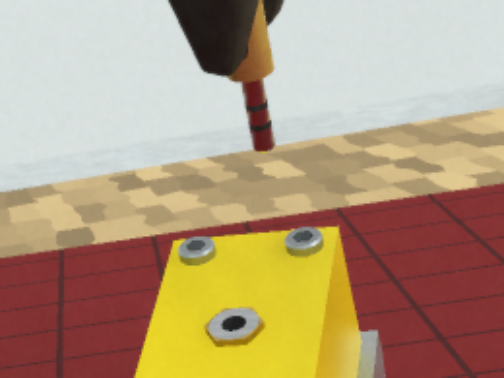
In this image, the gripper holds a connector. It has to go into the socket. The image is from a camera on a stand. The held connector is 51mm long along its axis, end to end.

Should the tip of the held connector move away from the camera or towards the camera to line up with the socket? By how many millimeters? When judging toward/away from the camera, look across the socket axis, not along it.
away, 3.1 mm

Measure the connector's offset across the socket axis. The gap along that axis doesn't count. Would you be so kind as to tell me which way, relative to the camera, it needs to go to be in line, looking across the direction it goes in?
Away from the camera

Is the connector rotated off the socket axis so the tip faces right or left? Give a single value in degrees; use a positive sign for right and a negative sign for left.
-2

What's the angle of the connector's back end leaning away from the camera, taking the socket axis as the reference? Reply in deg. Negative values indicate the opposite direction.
1

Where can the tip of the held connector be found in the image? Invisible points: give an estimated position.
[264, 148]

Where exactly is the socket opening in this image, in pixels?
[233, 323]

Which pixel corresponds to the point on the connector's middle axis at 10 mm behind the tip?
[254, 93]

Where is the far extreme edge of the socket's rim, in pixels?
[232, 316]

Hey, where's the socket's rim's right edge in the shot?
[246, 320]

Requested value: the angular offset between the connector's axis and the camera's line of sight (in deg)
61°

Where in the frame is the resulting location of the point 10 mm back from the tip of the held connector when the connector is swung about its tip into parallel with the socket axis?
[252, 94]

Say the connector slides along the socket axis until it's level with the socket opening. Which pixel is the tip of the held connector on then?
[302, 319]

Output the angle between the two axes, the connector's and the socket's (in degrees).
2°
